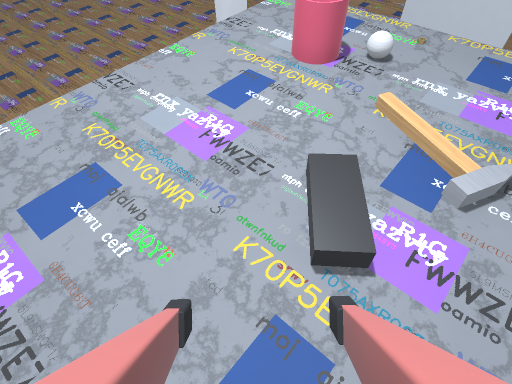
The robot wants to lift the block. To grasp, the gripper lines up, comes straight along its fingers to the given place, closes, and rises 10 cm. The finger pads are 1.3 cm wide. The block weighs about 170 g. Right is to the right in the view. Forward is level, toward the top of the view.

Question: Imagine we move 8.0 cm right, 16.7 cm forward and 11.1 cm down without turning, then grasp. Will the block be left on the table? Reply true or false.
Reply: false

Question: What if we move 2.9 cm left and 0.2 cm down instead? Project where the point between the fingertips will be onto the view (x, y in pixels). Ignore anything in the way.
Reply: (199, 315)

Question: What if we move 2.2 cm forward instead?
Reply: (260, 270)

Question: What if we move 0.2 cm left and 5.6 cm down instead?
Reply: (257, 345)

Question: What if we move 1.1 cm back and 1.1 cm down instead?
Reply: (260, 345)
